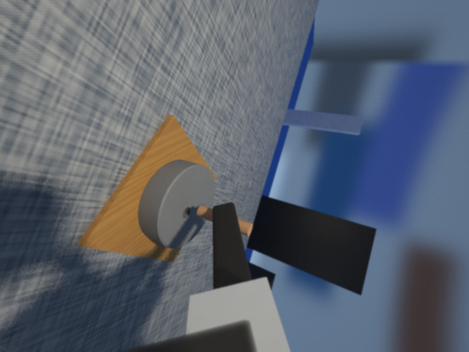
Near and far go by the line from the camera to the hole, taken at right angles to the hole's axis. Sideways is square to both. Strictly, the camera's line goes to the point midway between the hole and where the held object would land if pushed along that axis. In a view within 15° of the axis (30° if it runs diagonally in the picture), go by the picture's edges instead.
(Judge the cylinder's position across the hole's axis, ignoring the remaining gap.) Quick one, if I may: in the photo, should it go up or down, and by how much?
Down, 6 mm
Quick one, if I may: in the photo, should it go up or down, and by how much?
Down, 6 mm
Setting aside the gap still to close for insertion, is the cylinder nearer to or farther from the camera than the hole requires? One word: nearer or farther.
nearer
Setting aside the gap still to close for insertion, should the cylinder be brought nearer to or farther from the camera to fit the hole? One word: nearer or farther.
farther
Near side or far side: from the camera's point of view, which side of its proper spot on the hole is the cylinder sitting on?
Near side
